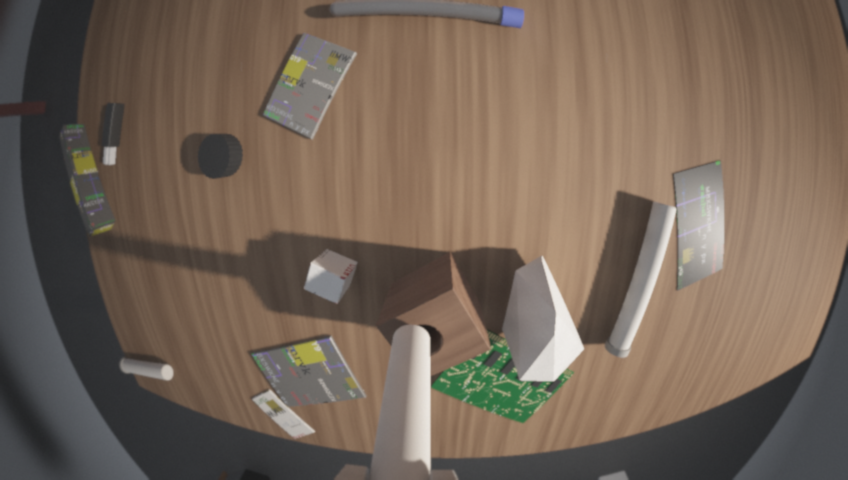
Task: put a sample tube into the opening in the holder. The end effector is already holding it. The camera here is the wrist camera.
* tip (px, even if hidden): [411, 338]
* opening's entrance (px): [423, 341]
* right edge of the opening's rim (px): [441, 343]
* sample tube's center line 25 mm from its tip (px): [408, 376]
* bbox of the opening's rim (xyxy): [404, 325, 441, 355]
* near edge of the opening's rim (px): [425, 325]
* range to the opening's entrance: 14.1 cm
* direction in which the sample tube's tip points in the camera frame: [0.01, -0.29, 0.96]
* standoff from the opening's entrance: 3.0 mm
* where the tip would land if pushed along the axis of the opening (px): [412, 334]
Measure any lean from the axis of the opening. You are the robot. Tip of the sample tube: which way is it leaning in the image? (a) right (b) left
b
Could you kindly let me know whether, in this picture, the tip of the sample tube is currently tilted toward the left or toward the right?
The tip is tilted toward the left.
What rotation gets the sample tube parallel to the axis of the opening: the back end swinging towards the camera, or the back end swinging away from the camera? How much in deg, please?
1 degree towards
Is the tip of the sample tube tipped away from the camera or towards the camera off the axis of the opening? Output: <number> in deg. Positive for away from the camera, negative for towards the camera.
-1
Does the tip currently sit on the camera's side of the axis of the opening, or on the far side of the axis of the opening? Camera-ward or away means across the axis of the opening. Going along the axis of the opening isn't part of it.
camera's side
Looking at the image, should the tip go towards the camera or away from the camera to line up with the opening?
away
